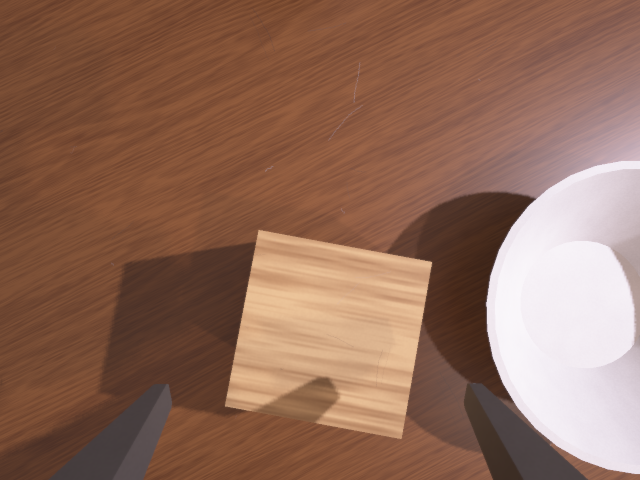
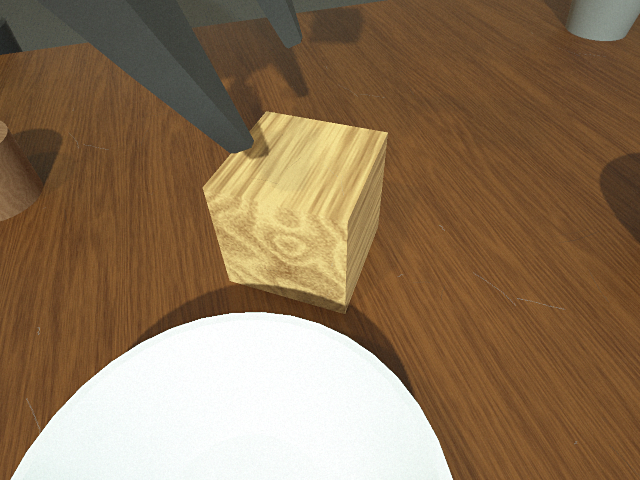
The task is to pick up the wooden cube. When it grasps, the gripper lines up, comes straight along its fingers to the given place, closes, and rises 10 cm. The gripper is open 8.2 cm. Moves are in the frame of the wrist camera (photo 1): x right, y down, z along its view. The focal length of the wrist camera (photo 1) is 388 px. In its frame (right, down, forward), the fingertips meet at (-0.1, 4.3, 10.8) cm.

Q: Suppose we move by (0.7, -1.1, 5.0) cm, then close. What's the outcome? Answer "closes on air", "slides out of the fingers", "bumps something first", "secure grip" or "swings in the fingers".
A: secure grip

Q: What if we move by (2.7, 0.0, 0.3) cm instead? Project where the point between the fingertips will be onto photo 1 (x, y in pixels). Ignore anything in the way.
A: (412, 389)

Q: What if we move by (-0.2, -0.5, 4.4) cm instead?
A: (314, 336)

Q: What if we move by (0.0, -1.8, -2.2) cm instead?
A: (317, 351)

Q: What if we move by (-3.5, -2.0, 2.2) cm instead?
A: (214, 306)

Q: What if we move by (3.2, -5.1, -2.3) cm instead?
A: (466, 201)

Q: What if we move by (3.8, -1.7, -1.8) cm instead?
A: (482, 349)

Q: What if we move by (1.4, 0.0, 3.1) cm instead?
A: (357, 358)

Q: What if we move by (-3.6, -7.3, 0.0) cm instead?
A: (188, 131)
